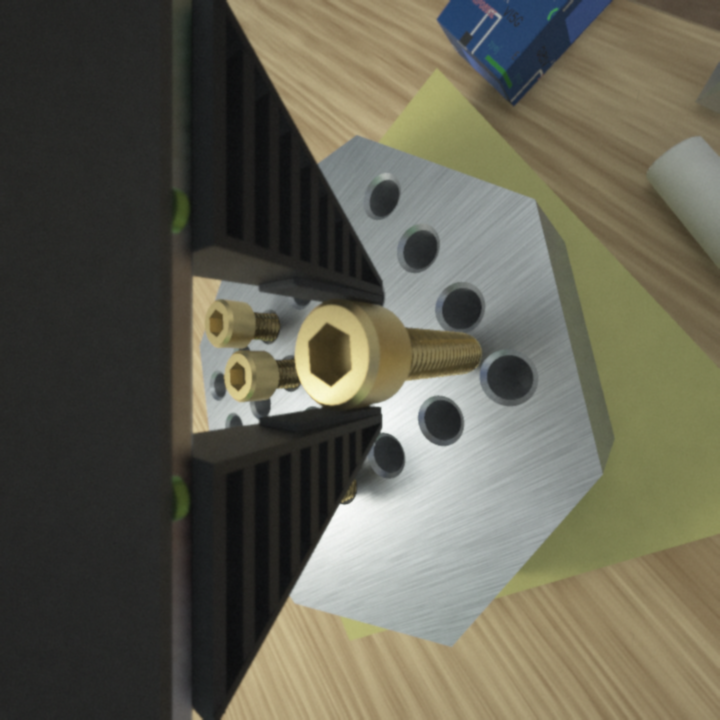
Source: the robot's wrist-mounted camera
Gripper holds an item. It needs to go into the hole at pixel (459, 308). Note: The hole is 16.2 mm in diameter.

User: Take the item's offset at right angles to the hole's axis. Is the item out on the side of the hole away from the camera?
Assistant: No

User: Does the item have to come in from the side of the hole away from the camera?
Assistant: No

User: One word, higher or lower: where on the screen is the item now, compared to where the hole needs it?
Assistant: lower

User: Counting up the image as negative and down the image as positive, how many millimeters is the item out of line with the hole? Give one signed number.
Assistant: +16.9 mm
